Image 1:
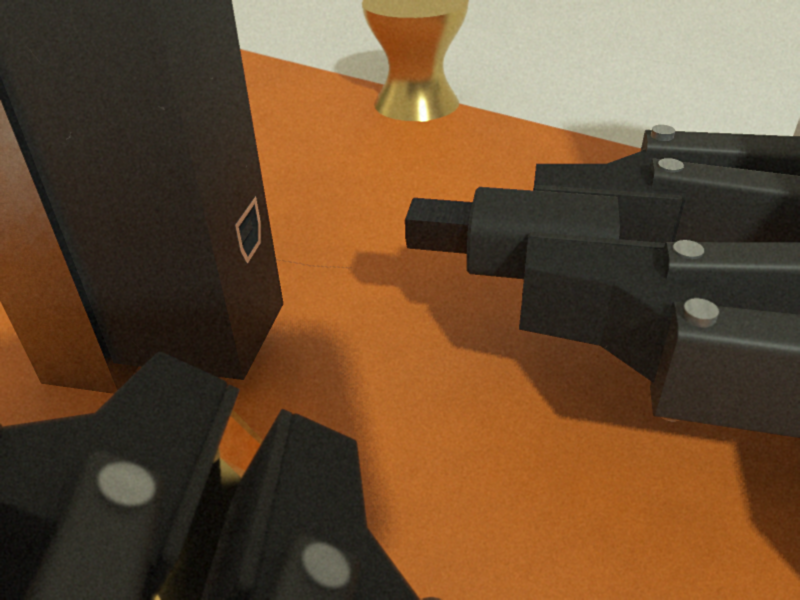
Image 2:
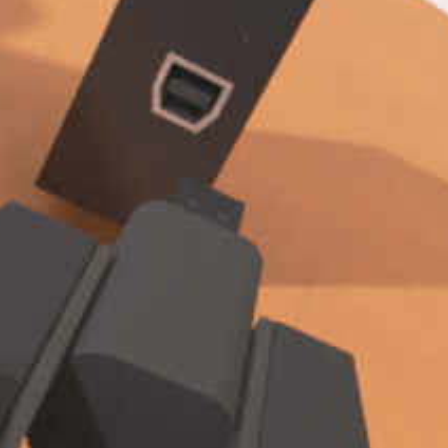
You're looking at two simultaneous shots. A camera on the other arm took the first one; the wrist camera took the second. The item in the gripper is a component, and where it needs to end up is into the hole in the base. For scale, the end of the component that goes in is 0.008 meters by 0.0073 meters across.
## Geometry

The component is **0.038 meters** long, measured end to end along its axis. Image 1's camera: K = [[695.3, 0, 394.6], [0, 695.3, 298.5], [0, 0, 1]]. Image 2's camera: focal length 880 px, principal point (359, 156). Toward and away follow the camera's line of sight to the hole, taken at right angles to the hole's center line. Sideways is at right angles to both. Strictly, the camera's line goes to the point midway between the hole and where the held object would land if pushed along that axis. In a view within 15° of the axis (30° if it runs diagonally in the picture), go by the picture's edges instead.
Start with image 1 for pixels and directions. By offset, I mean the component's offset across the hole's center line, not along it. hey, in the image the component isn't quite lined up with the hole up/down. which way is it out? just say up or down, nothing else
up

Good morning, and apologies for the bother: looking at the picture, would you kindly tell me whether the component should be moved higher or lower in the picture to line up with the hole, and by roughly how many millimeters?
Lower, by 4.1 mm

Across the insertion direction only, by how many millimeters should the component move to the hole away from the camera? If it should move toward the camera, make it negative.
-6.2 mm

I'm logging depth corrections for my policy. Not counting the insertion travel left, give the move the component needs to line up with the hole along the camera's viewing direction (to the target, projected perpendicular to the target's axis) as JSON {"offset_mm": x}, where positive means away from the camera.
{"offset_mm": -6.2}

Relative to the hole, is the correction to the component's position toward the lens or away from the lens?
Toward the lens
